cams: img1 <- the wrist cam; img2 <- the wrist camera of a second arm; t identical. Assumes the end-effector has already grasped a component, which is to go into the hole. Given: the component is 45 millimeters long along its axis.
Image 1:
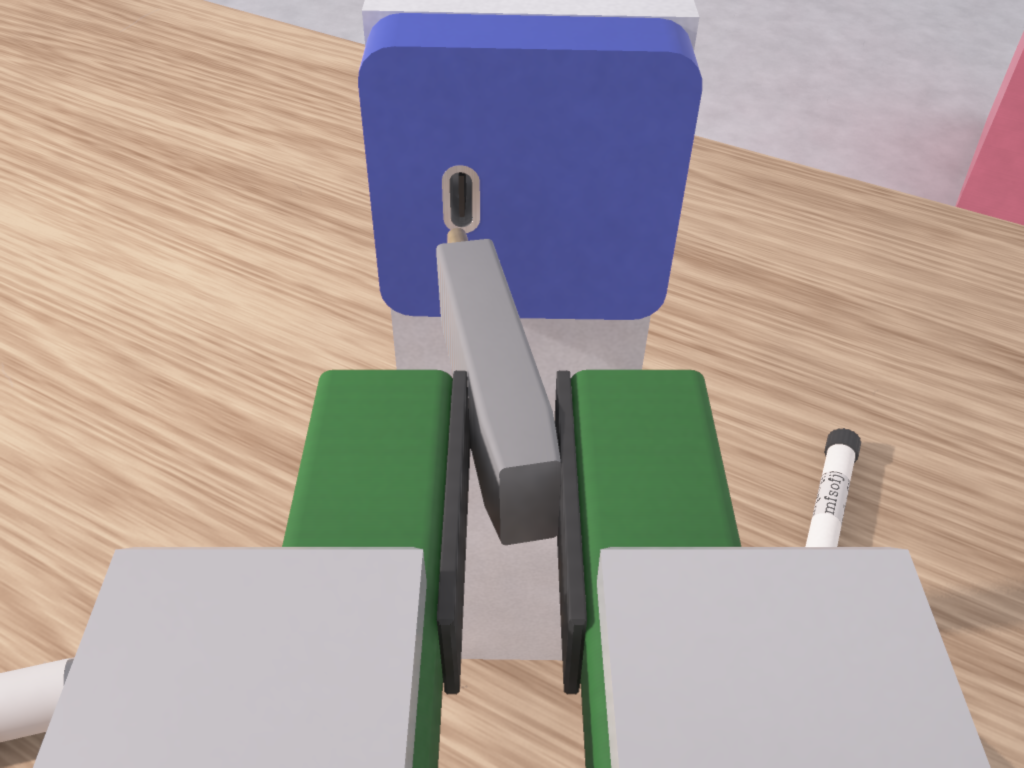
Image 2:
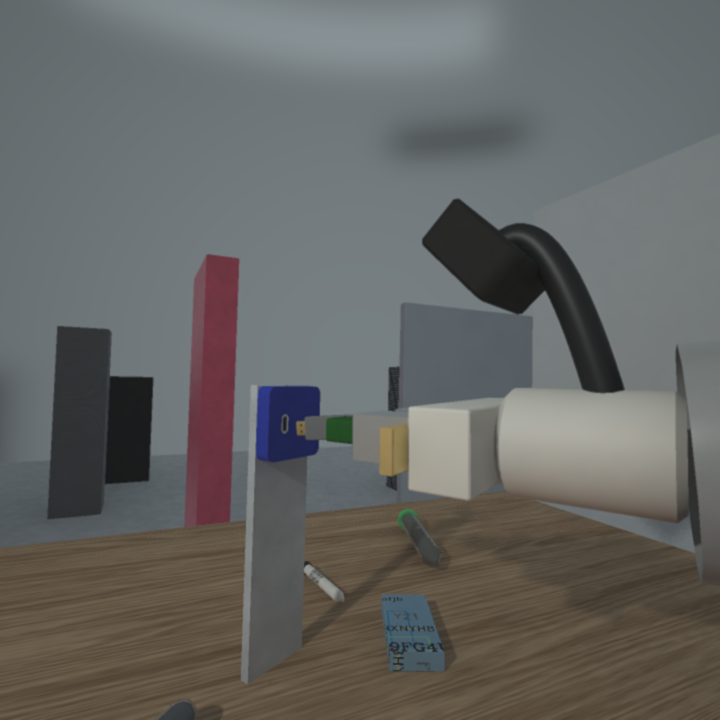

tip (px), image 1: (457, 254)
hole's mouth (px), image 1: (461, 200)
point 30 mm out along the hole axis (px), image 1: (449, 346)
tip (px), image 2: (297, 428)
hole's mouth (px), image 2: (284, 423)
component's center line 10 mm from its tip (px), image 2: (312, 427)
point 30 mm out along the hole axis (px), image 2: (324, 428)
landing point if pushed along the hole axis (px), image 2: (284, 426)
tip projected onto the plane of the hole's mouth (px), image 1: (461, 210)
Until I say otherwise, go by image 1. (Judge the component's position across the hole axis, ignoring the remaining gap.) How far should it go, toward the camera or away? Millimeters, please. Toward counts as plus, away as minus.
+2 mm
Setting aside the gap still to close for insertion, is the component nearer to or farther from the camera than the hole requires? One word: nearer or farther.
farther
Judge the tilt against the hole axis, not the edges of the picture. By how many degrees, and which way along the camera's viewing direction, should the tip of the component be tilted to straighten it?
7° toward the camera
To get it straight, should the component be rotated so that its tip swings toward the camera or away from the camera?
Toward the camera
